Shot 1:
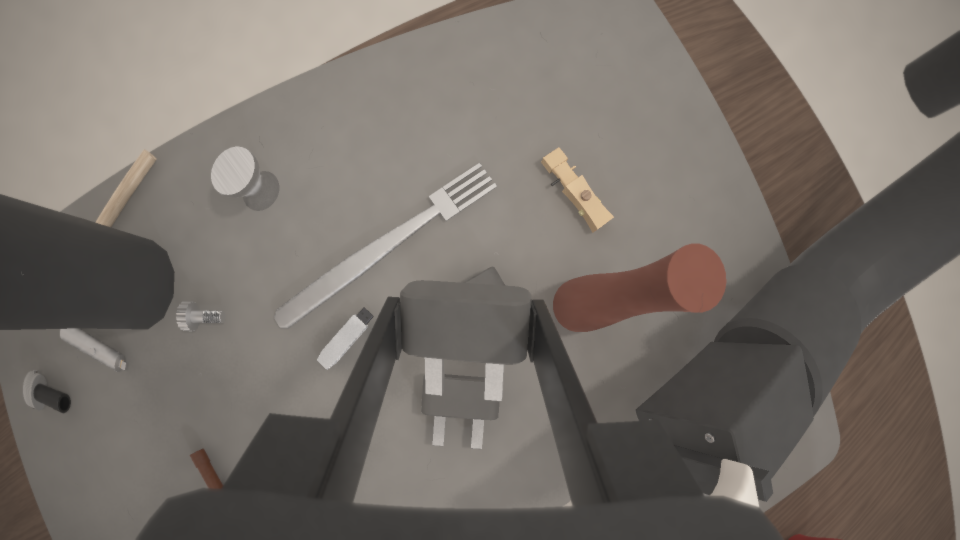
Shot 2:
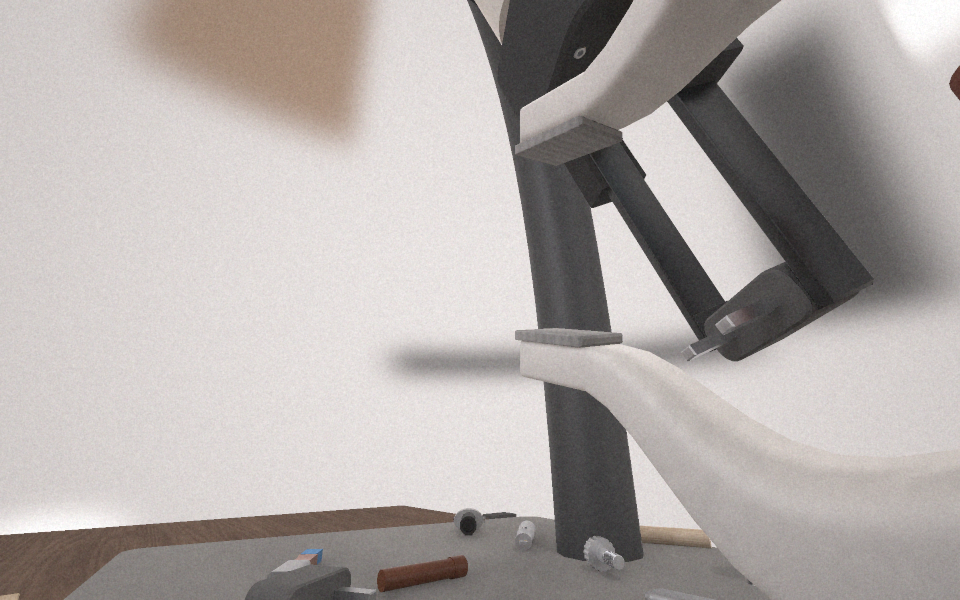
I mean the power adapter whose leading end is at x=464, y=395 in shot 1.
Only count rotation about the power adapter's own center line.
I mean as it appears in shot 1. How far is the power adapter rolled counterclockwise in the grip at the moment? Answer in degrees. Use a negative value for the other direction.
-9
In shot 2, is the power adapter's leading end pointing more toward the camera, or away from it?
toward
